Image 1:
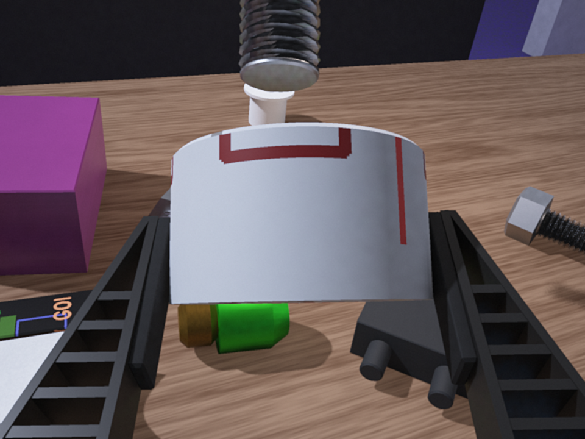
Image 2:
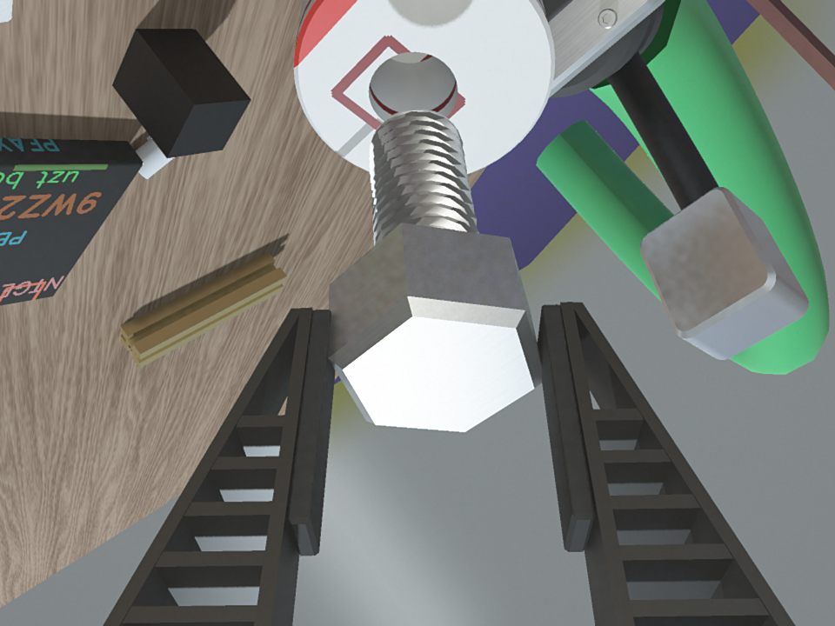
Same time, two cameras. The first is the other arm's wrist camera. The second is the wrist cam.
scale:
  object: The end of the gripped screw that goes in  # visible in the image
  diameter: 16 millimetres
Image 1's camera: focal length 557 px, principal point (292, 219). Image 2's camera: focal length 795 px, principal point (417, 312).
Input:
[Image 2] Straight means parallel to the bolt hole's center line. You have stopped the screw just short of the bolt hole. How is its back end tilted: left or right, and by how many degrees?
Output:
Right, 2°
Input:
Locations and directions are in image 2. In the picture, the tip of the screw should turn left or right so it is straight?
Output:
right
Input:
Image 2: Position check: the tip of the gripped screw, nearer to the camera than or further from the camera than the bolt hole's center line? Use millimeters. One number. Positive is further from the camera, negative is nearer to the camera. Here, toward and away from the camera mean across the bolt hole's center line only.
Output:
0.0
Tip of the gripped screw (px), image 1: (279, 79)
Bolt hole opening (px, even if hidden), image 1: (280, 161)
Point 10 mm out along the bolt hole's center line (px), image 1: (279, 111)
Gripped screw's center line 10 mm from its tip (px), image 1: (279, 30)
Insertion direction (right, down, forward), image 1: [0.02, 0.99, -0.16]
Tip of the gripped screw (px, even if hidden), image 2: (415, 146)
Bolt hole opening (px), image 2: (413, 92)
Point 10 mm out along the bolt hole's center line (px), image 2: (414, 124)
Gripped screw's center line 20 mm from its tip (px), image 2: (424, 224)
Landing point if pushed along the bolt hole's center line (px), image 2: (413, 92)
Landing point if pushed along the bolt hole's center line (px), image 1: (280, 161)
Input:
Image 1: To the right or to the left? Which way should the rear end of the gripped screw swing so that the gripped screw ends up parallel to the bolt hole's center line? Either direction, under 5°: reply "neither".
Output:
neither
